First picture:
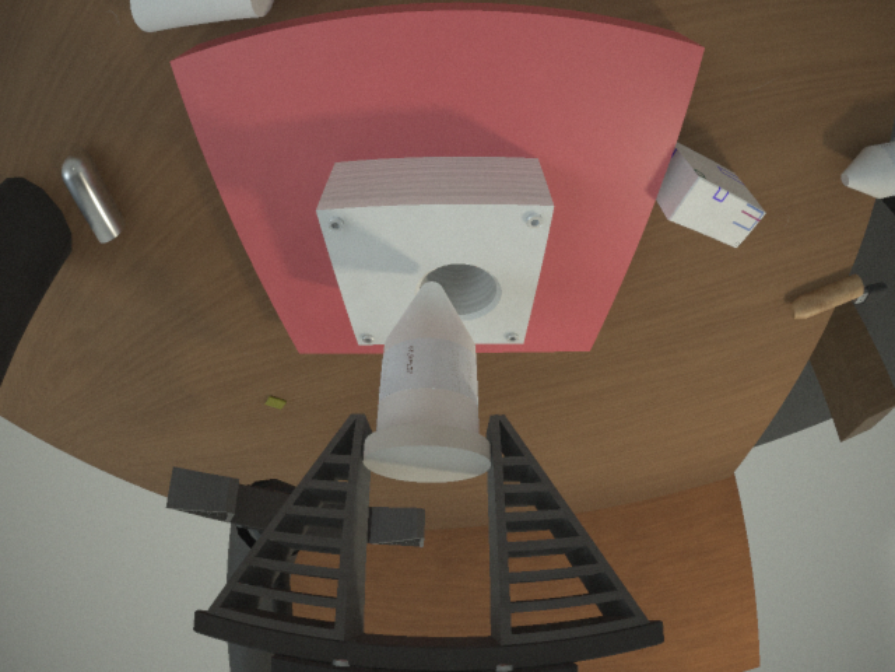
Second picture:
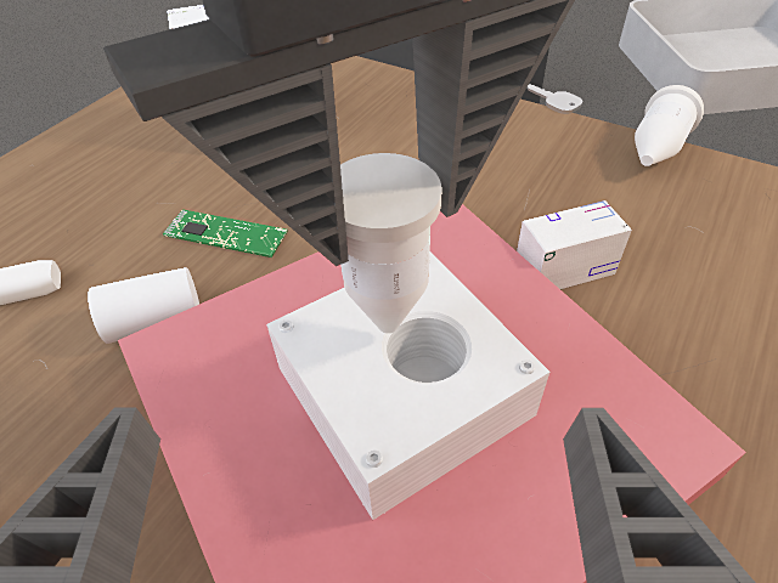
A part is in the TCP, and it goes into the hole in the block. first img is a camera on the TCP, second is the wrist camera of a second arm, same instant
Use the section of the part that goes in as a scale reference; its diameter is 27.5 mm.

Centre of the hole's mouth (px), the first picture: x=458, y=294
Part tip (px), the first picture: x=431, y=288
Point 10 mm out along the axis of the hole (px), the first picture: x=458, y=316
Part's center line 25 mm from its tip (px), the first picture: x=429, y=350
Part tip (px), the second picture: x=388, y=325
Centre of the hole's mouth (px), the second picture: x=426, y=345
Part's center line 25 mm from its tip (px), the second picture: x=385, y=277
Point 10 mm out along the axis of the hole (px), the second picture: x=427, y=328
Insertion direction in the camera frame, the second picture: [0.03, 0.67, 0.74]
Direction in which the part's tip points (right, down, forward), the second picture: [0.03, 0.67, 0.74]
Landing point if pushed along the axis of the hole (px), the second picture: x=388, y=337
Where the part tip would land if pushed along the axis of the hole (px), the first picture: x=432, y=274

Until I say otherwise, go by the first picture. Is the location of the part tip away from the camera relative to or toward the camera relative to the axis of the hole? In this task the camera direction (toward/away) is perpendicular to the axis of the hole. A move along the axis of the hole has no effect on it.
Toward

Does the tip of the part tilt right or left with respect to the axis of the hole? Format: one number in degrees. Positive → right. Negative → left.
0.0

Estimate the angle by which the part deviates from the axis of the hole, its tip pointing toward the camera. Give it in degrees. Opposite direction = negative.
0.0
